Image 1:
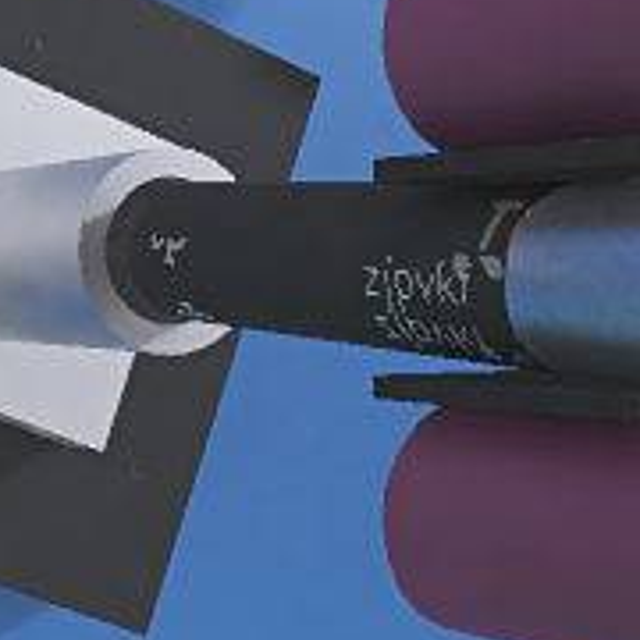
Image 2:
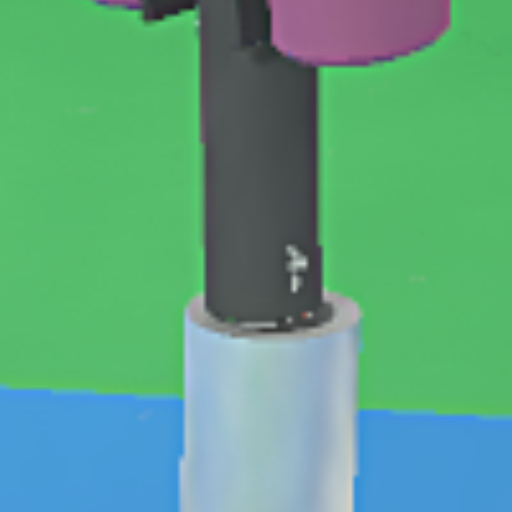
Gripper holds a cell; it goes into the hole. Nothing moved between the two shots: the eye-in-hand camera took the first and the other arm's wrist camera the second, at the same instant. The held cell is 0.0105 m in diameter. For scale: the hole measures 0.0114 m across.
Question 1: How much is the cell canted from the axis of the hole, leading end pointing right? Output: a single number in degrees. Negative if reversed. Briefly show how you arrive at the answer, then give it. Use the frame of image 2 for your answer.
Leading end at (263, 309)
20 mm back along its center line: (259, 93)
If it were straight, that would be at (268, 95)
The difference has a component of 9.6 px left
At about 11.44 px/mm, that's 9.6 / 11.44 = 0.8 mm
Its back end leans asin(0.8 / 20) = 2° that way, so its leading end points right
=> 2
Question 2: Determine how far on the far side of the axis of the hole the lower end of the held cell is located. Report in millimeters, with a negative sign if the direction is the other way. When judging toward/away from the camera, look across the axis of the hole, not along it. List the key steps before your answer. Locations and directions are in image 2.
Image 2: leading end at (263, 309), hole at (272, 311)
Image 1: leading end at (187, 250), hole at (171, 250)
Let g be the gap along the axis, d the offset away from image 2's camera, and s the offset to the right in image 2
s ≈ -0.9 mm
In image 2 it looks 0.2 mm out along the axis: 0.94 g + 0.33 d = 0.2
In image 1 it looks 1.2 mm out along the axis: 0.56 g - 0.57 d - 0.6 s = 1.2
Solving: g = 0.5 mm, d = -0.7 mm
=> -0.7
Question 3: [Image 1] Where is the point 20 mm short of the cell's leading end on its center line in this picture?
(379, 264)
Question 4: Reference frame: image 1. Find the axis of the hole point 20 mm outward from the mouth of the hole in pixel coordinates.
(358, 245)
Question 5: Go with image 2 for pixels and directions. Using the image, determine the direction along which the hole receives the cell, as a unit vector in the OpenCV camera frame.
[0.03, 0.93, 0.37]
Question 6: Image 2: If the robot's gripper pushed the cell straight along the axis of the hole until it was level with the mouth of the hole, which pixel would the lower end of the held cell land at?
(263, 313)
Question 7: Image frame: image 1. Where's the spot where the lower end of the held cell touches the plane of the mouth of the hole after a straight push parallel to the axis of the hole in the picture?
(184, 250)
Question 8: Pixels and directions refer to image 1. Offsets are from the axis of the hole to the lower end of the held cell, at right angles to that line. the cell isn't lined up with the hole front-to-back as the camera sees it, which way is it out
back, away from the camera
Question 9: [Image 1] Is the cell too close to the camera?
No.
